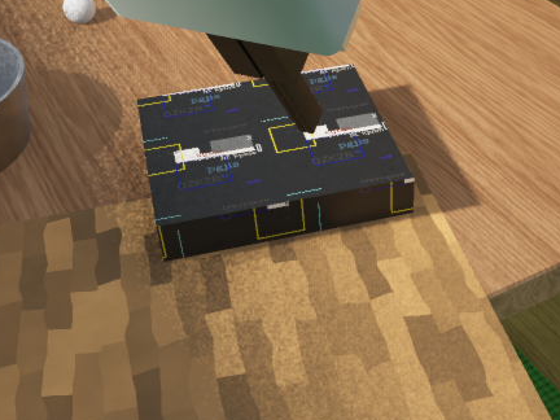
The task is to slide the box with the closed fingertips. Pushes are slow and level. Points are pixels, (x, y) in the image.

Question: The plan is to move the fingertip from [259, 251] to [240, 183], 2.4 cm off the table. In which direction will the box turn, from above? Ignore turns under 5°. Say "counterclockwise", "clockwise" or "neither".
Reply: clockwise
